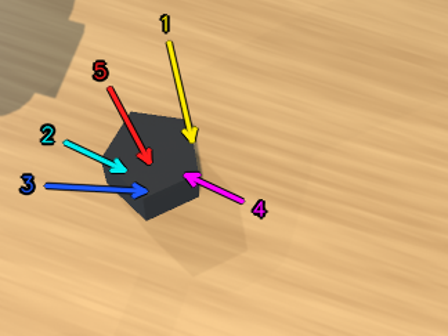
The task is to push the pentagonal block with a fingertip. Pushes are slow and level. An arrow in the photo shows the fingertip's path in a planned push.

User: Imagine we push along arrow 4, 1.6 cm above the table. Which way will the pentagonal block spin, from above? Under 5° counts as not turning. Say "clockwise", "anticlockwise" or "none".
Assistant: none
